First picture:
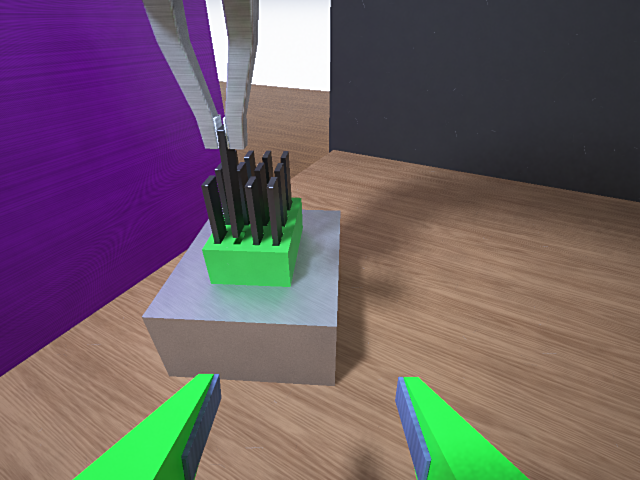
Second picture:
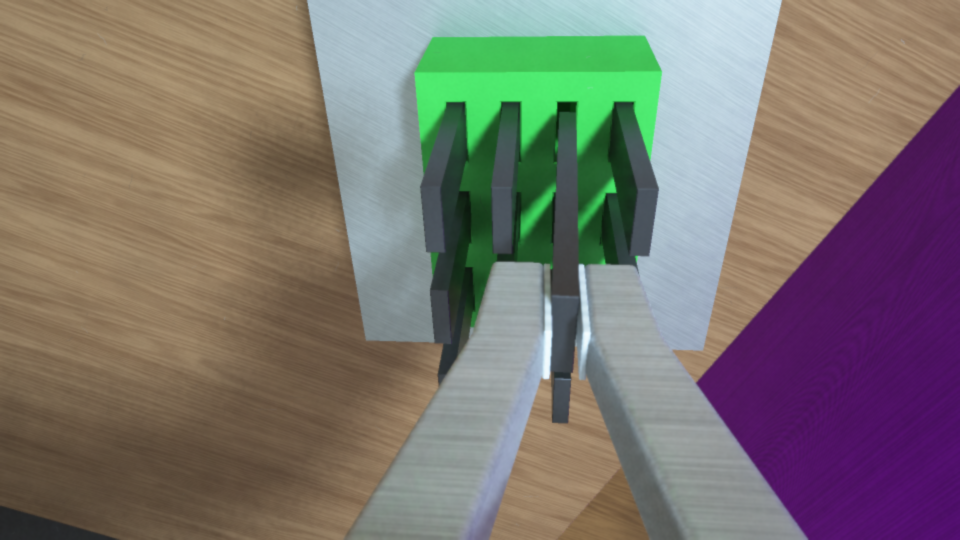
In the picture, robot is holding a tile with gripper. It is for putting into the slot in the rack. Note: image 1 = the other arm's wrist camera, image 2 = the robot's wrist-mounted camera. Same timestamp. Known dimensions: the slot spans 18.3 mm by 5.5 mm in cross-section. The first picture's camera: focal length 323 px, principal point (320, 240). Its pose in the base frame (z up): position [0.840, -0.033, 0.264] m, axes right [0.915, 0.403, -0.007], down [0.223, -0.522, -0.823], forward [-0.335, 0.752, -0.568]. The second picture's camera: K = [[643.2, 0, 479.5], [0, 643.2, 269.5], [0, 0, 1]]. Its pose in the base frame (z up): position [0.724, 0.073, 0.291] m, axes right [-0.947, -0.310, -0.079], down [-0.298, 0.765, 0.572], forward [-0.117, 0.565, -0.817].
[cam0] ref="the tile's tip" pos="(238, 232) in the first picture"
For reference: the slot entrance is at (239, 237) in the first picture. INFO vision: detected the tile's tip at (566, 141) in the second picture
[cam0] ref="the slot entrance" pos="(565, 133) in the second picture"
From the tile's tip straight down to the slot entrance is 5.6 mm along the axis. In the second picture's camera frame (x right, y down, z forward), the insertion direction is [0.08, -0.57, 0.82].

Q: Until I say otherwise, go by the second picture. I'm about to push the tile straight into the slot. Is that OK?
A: No. Tilt the tile's tail end 2 degrees right, pivoting on its tip. Then guide it straight in.
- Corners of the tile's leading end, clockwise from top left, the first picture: (238, 226), (244, 226), (238, 238), (232, 237)
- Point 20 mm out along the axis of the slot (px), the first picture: (235, 216)
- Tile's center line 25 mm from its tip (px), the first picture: (234, 204)
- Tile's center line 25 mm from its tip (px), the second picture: (565, 182)
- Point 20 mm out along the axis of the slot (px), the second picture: (567, 164)
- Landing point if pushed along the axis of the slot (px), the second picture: (565, 133)
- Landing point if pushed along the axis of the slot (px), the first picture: (239, 237)
